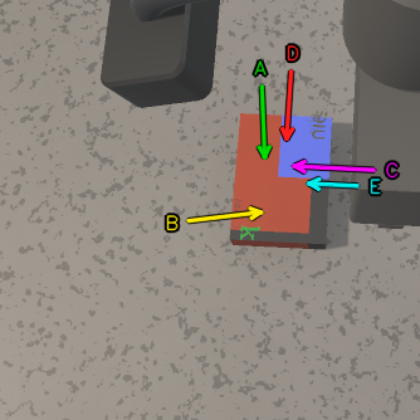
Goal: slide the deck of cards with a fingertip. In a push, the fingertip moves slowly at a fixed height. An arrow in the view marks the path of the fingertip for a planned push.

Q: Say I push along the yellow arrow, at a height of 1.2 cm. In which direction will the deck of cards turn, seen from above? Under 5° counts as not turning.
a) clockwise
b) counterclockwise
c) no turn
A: b
